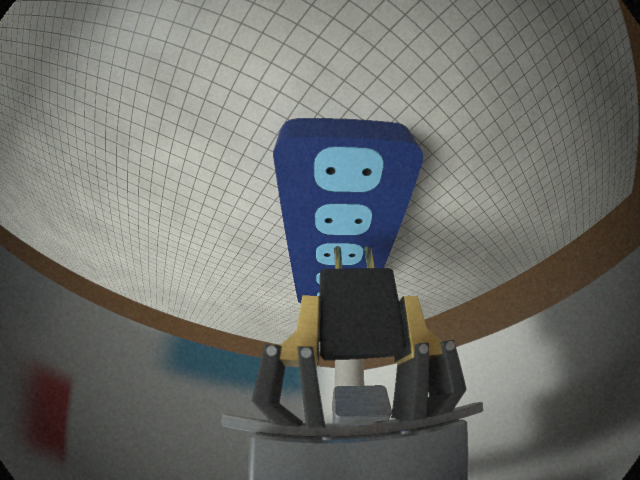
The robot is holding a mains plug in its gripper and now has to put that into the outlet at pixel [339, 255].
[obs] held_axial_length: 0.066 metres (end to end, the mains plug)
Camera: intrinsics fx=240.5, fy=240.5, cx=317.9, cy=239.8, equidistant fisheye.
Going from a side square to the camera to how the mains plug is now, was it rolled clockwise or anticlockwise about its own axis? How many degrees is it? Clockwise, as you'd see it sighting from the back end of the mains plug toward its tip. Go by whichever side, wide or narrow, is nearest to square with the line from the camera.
clockwise, 12°
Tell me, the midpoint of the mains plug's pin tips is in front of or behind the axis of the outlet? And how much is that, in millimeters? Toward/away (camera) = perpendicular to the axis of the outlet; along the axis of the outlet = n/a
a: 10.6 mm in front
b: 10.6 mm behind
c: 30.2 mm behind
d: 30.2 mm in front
d
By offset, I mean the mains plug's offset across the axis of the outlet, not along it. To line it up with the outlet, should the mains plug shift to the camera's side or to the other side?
the other side
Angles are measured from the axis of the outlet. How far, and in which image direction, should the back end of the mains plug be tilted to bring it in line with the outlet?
2° to the left
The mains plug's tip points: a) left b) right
a
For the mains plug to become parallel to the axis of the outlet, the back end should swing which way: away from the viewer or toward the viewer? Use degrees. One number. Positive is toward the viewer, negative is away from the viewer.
0
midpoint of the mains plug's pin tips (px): (352, 247)
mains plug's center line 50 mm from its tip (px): (360, 326)
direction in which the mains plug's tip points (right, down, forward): [-0.01, -0.79, 0.62]
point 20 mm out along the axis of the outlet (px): (340, 278)
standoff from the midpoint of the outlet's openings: 15.5 mm
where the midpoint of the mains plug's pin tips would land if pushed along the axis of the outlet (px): (351, 228)
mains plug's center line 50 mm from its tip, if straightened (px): (357, 326)
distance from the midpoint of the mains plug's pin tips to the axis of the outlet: 31.5 mm
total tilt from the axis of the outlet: 2°
